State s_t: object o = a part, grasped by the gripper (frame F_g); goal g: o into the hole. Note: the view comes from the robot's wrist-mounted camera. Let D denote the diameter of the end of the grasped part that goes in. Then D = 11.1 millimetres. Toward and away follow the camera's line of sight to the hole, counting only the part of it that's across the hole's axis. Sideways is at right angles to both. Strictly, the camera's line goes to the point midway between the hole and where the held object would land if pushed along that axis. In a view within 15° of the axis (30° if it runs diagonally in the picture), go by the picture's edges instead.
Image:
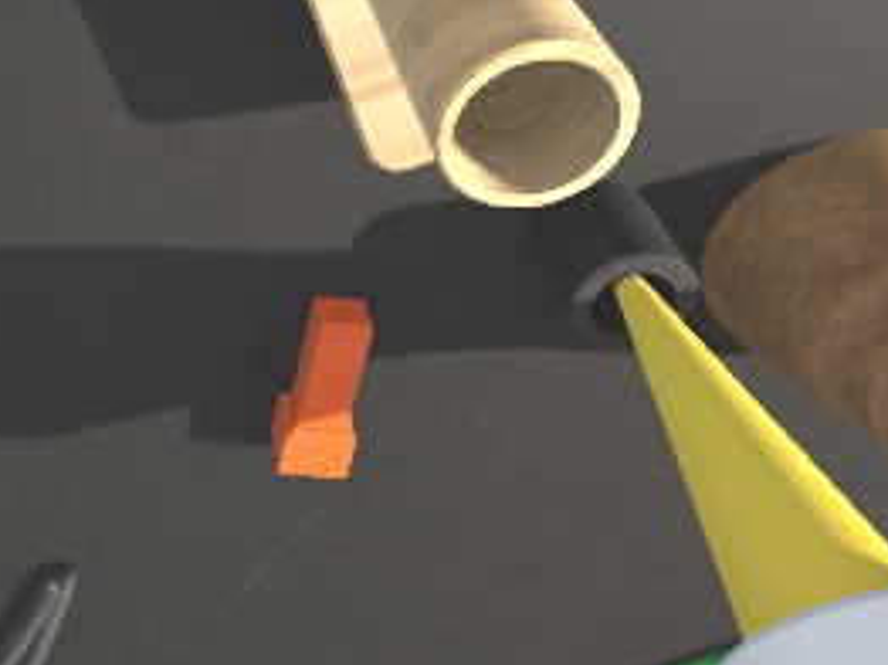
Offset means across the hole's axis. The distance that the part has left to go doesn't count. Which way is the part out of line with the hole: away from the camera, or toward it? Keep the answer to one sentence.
It is out of line away from the camera.

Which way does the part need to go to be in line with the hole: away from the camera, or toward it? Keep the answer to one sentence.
It needs to go toward the camera.

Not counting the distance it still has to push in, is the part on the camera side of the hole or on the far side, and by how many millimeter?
On the far side, 12 mm.

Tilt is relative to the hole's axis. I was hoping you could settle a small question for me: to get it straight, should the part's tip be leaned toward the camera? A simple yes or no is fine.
No
